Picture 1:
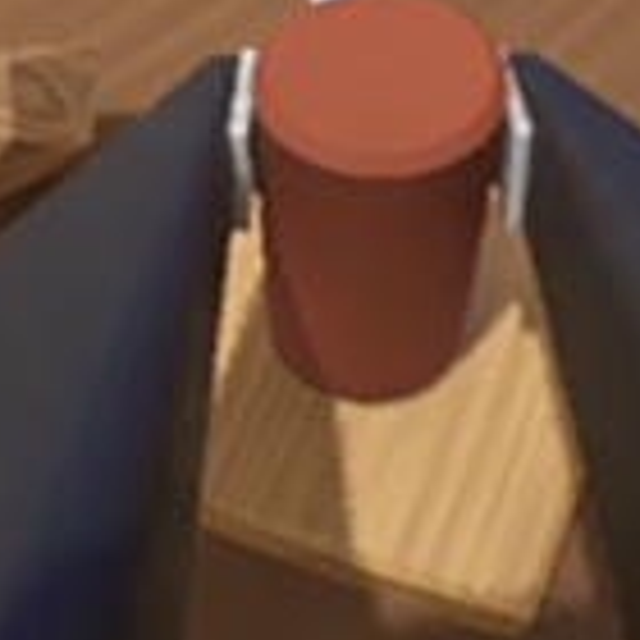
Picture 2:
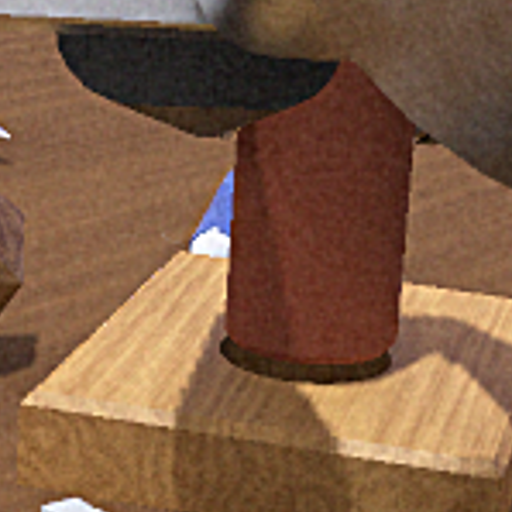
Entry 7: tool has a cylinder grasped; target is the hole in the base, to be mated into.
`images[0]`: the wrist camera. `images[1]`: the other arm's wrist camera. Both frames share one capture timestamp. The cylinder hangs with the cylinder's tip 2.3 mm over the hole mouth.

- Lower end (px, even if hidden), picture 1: (366, 318)
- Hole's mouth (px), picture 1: (364, 314)
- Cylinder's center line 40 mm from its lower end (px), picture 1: (377, 121)
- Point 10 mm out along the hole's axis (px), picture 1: (366, 278)
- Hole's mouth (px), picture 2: (305, 353)
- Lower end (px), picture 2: (310, 342)
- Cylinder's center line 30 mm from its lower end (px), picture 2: (325, 140)
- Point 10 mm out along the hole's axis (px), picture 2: (311, 288)
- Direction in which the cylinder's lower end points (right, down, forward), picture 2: [-0.08, 0.97, 0.23]
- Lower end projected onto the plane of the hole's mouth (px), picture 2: (308, 357)
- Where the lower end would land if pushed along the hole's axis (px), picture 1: (365, 326)
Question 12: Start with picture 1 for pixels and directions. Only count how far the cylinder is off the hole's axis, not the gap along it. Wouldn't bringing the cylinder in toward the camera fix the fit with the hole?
No
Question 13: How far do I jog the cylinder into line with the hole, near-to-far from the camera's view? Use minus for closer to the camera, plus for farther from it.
+1.7 mm
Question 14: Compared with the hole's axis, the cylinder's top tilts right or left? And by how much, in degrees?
Left, 0.3 degrees
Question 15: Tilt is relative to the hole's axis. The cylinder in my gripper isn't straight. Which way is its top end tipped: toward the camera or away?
Away from the camera.
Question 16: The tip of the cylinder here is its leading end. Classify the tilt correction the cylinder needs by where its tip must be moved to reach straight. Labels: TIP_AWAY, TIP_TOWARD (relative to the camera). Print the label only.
TIP_AWAY
